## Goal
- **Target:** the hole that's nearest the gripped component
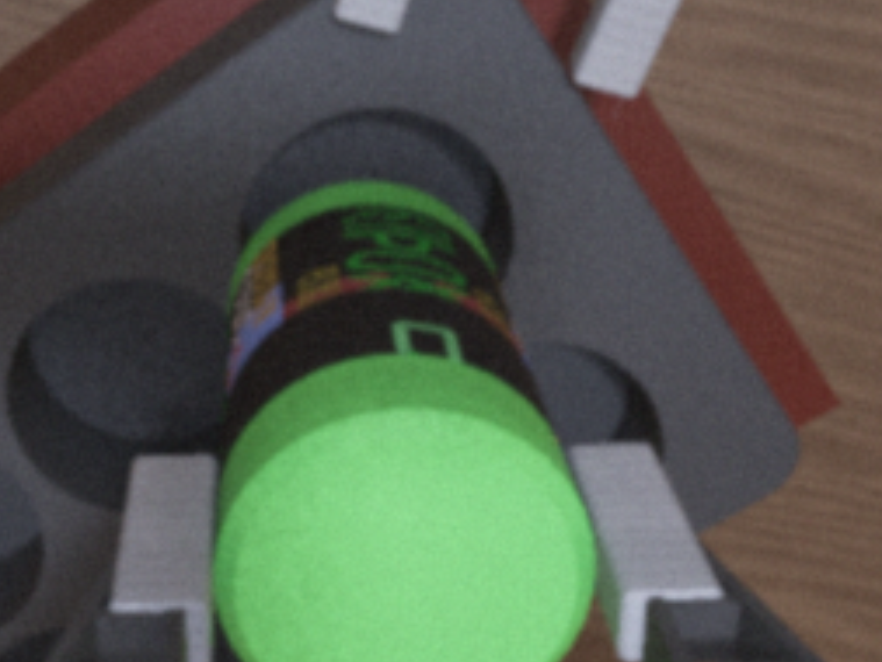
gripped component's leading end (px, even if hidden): [362, 304]
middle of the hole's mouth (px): [375, 242]
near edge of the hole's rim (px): [353, 110]
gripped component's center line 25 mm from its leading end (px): [373, 381]
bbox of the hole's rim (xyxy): [238, 108, 513, 367]
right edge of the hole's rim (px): [513, 218]
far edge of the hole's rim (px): [396, 365]
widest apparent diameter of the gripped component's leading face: 238 px
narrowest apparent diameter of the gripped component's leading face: 217 px
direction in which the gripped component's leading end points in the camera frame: [0.01, -0.42, 0.91]
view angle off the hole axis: 21°
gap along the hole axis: 16 mm
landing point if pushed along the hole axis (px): [356, 264]

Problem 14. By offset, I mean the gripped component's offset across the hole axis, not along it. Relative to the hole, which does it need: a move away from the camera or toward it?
toward
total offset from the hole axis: 4 mm
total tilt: 0°
